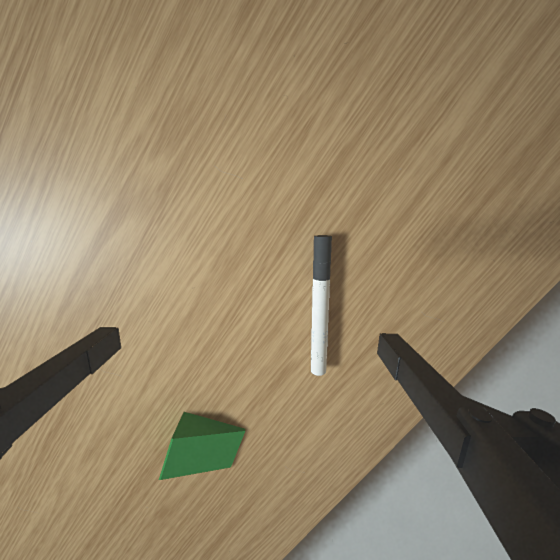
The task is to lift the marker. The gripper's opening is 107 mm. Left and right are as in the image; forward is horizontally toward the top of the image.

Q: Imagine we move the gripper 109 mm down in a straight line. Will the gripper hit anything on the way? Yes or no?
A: No
